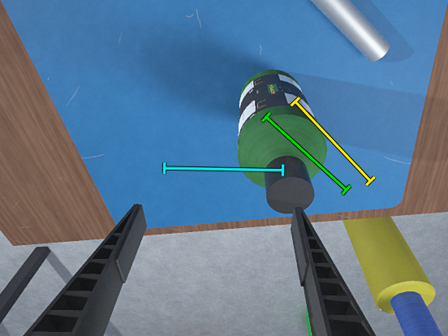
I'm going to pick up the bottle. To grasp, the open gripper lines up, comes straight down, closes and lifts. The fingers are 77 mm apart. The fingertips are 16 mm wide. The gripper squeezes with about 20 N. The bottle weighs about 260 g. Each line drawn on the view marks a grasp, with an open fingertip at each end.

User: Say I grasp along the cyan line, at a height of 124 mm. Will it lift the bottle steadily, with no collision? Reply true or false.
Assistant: false
